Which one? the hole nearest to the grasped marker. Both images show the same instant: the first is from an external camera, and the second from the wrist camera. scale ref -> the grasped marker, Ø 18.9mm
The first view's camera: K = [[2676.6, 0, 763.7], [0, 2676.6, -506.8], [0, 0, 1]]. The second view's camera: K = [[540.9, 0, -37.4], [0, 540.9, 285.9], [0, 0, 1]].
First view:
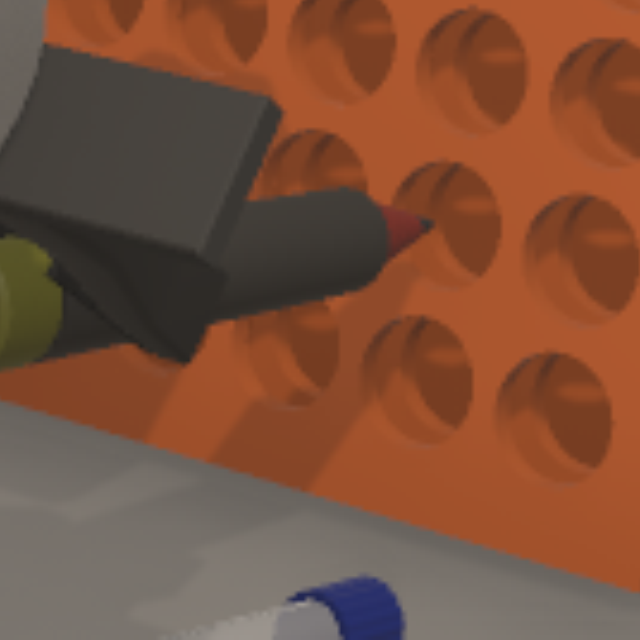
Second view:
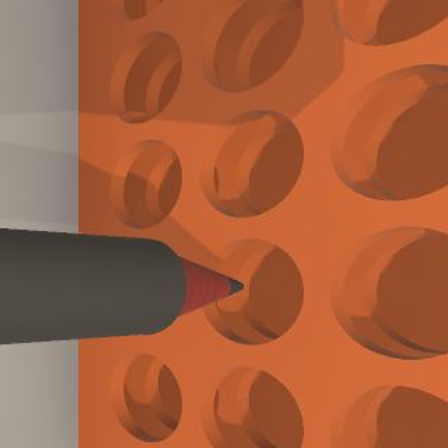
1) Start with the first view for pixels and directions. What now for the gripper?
It's lined up and straight, so guide it straight in.
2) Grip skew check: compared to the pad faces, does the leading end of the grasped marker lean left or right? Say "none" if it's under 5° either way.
none
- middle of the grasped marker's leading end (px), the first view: [429, 224]
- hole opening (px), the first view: [443, 226]
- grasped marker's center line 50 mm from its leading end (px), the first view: [294, 249]
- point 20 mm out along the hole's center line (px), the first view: [393, 235]
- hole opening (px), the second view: [247, 291]
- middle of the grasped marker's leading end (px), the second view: [240, 286]
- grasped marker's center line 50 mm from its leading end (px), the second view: [81, 286]
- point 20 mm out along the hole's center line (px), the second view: [194, 292]
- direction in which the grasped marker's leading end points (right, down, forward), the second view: [0.85, 0.00, 0.53]
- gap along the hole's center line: 4 mm
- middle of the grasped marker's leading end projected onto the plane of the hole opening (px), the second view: [249, 286]
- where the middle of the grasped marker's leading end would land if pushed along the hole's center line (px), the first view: [438, 222]
